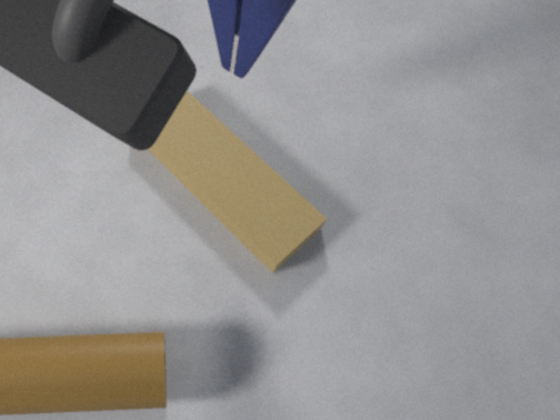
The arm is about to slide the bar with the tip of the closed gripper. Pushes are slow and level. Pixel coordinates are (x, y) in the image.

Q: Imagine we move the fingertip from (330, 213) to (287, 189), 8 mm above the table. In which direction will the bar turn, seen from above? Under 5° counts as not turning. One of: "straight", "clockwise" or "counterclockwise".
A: straight
